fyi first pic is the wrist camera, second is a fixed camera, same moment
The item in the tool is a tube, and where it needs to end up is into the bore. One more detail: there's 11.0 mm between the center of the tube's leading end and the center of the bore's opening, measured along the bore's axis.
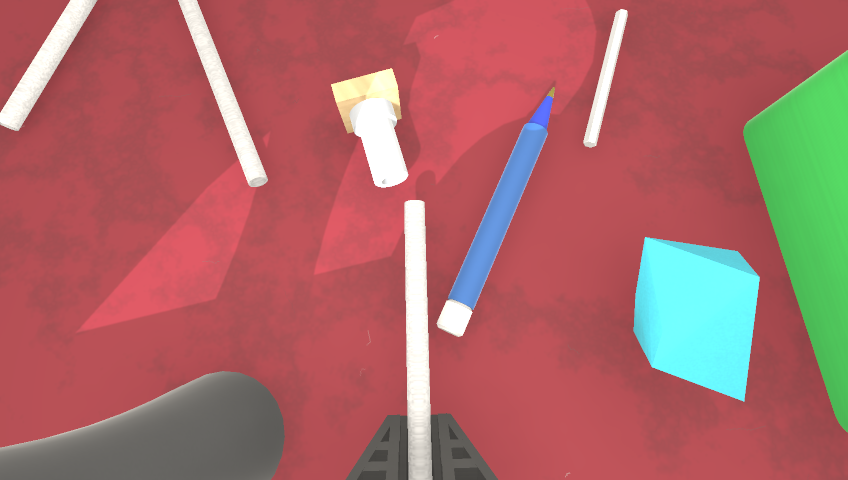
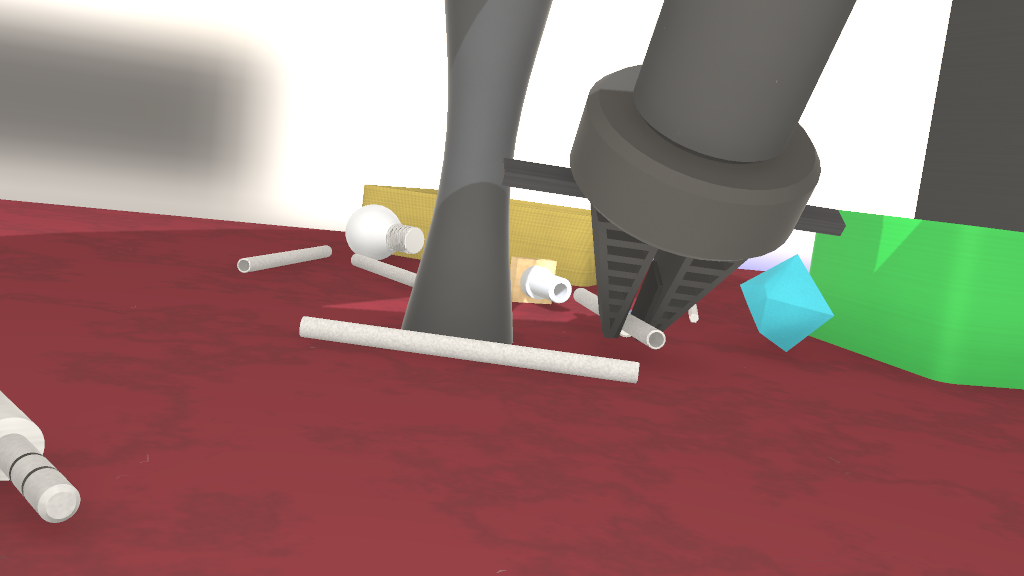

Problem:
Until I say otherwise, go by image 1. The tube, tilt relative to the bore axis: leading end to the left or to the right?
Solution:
Right
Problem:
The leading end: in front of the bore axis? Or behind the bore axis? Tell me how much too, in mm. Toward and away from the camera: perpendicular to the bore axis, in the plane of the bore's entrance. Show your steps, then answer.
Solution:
Image 1: leading end at [414, 203], bore at [391, 179]
Image 2: leading end at [580, 295], bore at [560, 290]
Let g be the gap along the axis, d the offset away from image 1's camera, and s the offset to the right in image 1
s ≈ 5.4 mm
In image 1 it looks 10.3 mm out along the axis: 0.92 g + 0.38 d - 0.01 s = 10.3
In image 2 it looks -1.2 mm across the axis (down is positive): 0.96 d - 0.28 s = -1.2
Solving: g = 11.1 mm, d = 0.3 mm
So: Behind, 0.3 mm
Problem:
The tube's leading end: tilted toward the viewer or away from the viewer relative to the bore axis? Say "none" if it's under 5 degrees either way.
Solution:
none
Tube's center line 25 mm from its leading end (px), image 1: [415, 271]
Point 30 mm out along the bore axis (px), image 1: [414, 257]
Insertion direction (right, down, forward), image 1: [-0.29, -0.92, 0.25]
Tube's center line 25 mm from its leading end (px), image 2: [593, 302]
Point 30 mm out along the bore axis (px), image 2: [590, 301]
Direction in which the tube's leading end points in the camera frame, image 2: [-0.17, -0.13, 0.98]
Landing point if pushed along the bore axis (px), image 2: [570, 291]
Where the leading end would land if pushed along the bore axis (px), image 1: [406, 176]
